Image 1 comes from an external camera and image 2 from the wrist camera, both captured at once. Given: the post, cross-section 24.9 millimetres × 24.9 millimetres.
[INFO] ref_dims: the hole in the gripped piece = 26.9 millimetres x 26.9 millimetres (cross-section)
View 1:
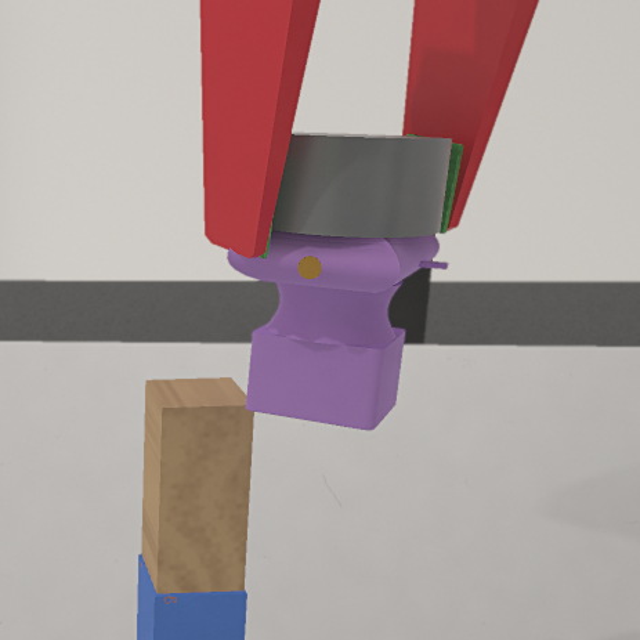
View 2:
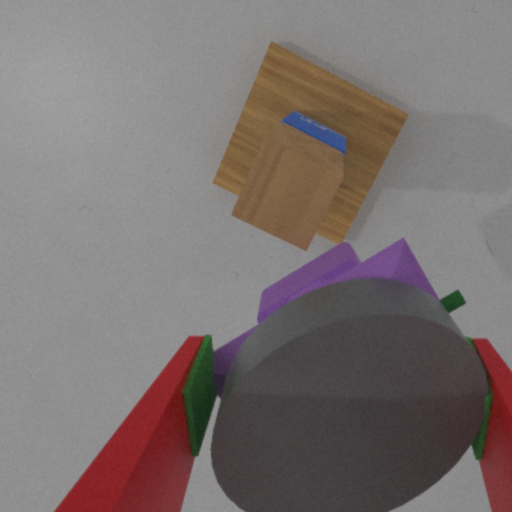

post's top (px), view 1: (198, 392)
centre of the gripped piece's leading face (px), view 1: (321, 406)
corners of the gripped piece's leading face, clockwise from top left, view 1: (243, 410), (277, 385), (397, 403), (373, 431)
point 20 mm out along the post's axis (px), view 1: (200, 322)
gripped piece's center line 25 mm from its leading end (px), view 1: (332, 311)
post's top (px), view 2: (286, 196)
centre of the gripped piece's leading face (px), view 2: (329, 307)
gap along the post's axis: 3.2 mm
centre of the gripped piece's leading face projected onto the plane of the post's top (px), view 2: (329, 303)
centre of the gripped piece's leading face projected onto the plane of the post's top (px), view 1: (320, 418)

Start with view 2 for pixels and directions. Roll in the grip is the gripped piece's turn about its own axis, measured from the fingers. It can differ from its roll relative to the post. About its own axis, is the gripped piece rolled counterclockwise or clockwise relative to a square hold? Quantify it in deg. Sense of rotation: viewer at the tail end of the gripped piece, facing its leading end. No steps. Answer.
32° counterclockwise

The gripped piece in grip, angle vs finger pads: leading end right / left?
left

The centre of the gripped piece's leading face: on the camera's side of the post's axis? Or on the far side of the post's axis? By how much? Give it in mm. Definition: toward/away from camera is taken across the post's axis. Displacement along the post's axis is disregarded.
30.6 mm to the far side

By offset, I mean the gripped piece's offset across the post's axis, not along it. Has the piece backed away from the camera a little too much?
Yes

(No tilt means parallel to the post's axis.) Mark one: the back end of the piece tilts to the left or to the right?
right

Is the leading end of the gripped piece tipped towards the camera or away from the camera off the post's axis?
away

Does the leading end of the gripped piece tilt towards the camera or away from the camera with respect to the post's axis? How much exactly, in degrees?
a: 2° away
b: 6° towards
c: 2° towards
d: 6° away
a

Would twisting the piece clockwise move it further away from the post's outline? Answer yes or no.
Yes
